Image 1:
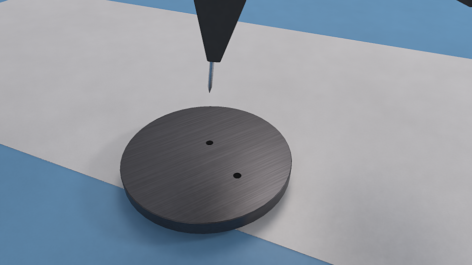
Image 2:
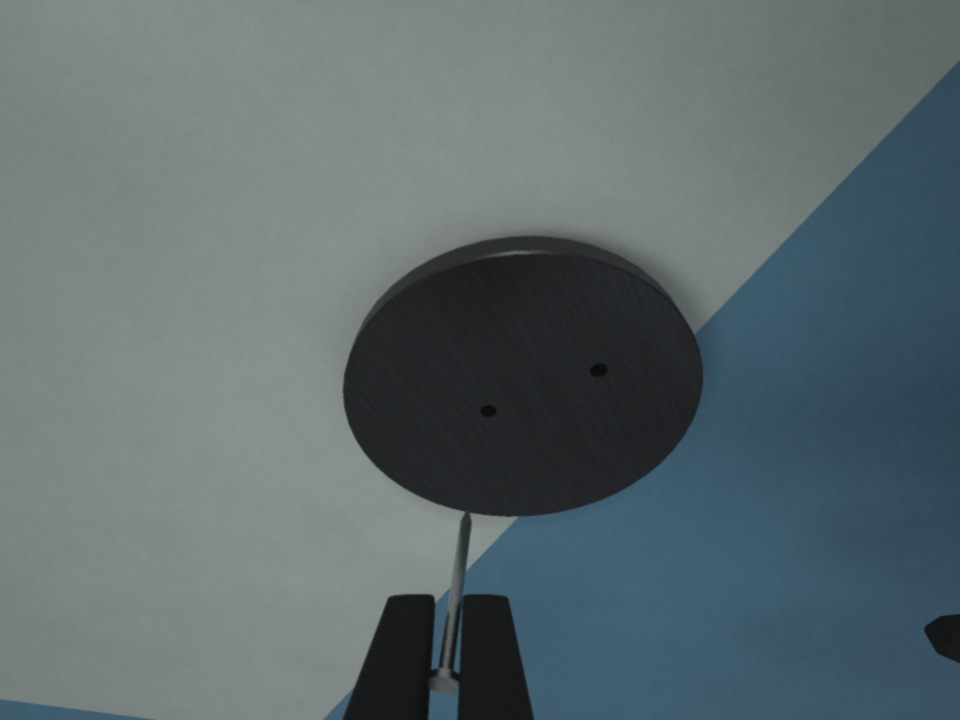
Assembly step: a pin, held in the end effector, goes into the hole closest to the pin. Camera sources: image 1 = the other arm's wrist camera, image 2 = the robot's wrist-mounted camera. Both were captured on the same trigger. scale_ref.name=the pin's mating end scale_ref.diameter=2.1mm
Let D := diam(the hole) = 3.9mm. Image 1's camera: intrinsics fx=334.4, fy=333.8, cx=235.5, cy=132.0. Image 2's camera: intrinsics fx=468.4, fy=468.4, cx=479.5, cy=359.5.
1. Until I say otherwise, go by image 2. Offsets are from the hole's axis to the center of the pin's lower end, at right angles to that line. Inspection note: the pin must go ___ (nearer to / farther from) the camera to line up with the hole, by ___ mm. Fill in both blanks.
Farther from, 1.1 mm
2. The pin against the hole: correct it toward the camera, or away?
away
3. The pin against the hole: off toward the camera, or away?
toward the camera
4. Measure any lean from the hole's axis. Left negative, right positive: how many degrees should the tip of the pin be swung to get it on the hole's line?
-5°
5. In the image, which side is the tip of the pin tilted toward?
Right
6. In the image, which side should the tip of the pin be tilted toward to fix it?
Left
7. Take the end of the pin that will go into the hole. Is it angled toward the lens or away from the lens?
Away from the lens
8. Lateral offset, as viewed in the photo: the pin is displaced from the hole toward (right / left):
Left
